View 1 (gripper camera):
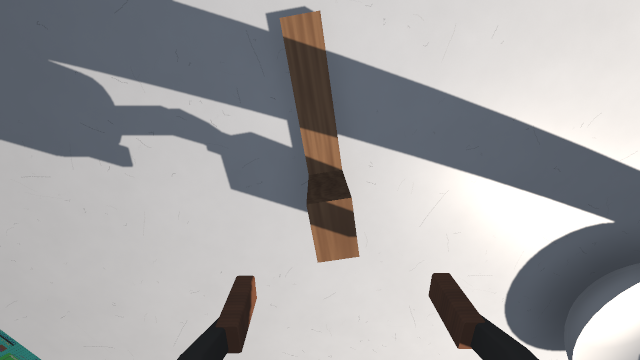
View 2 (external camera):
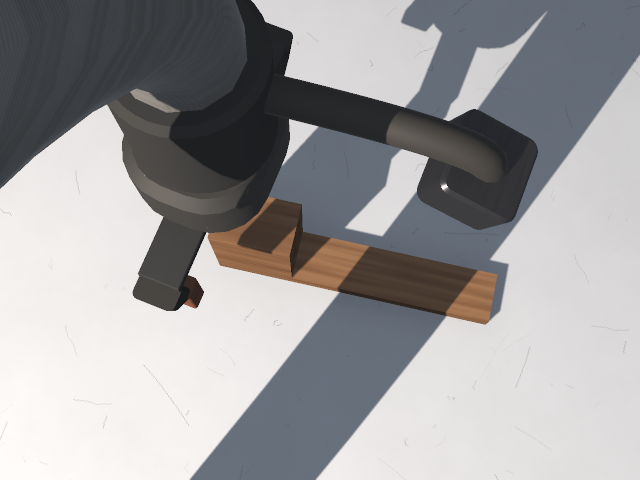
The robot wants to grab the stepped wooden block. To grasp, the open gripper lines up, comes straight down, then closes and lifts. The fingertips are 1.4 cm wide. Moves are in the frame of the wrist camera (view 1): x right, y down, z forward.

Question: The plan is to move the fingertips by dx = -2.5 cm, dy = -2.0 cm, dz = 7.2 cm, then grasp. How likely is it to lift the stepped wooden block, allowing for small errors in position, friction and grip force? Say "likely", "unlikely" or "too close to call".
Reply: likely

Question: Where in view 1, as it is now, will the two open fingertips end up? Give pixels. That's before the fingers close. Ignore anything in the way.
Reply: (247, 227) and (362, 225)

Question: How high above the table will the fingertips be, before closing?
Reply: 3.6 cm

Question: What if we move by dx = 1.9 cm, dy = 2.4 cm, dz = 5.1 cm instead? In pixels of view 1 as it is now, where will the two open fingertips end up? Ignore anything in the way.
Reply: (298, 290) and (426, 288)

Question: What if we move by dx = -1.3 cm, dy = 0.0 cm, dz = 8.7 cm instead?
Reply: (265, 246) and (373, 244)

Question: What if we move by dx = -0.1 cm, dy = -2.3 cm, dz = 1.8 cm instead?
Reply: (261, 237) and (415, 235)

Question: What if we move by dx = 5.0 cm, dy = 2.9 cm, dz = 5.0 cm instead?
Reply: (340, 298) and (467, 296)

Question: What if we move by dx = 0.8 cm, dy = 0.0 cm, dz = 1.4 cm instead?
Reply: (274, 277) and (432, 275)

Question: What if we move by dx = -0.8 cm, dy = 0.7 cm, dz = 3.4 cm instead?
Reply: (256, 276) and (396, 274)

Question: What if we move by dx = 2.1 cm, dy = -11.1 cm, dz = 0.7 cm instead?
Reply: (295, 89) and (460, 89)

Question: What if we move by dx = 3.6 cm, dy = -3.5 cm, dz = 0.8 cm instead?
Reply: (321, 221) and (484, 220)
